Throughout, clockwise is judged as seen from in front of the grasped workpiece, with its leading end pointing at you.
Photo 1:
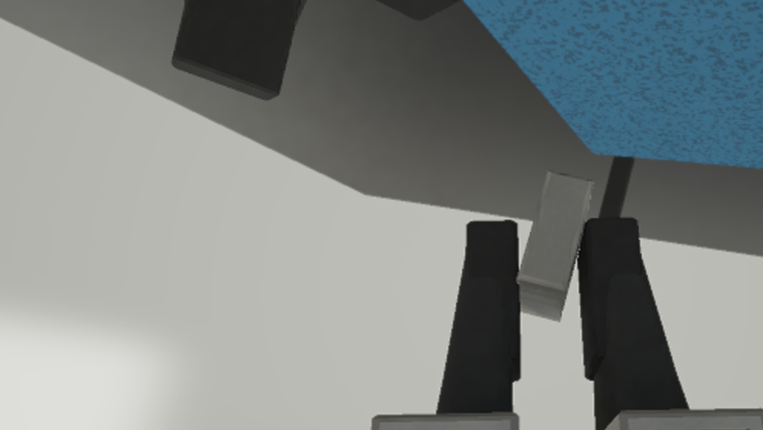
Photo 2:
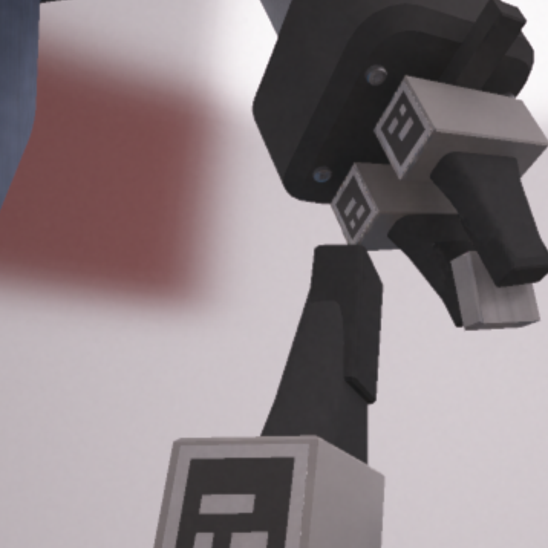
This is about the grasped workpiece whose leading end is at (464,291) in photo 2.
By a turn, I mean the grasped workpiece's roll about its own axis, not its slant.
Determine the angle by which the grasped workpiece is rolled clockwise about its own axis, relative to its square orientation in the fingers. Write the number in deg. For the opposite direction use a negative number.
17

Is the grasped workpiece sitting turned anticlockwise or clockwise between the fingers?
clockwise

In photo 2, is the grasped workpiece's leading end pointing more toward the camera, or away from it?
toward
